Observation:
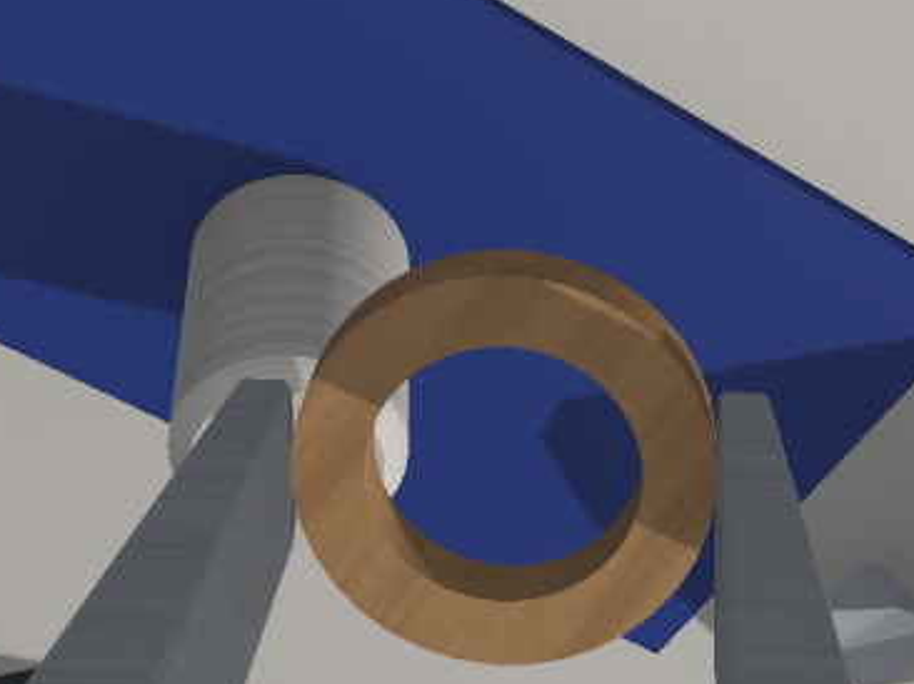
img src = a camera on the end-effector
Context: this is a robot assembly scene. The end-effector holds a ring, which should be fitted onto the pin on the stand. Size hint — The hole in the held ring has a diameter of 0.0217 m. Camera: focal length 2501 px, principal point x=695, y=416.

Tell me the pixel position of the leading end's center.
x=509, y=444

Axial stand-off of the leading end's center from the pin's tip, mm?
13.9 mm

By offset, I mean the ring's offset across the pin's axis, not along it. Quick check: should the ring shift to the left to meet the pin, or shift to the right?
It should shift to the left.

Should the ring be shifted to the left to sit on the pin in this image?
Yes

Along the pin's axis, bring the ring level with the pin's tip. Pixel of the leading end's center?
x=505, y=340

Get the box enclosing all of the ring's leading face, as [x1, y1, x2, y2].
[303, 248, 716, 628]

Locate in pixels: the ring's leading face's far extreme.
x=497, y=627

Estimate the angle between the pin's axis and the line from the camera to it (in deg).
40°

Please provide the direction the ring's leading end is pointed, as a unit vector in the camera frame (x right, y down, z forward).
[0.00, -0.38, 0.92]

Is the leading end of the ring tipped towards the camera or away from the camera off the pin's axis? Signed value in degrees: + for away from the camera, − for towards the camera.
16

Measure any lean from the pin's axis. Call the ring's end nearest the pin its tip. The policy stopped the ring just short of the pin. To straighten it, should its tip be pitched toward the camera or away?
Its tip should be pitched toward the camera.

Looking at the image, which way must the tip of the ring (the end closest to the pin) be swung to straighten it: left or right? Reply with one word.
left

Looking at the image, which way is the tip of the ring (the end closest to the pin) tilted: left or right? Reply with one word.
right

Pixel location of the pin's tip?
x=287, y=465

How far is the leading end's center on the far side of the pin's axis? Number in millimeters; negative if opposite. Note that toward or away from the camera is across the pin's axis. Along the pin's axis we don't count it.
-13.9

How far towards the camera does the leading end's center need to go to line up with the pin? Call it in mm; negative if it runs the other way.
-13.9

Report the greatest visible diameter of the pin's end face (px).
195 px

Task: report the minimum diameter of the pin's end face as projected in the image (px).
148 px
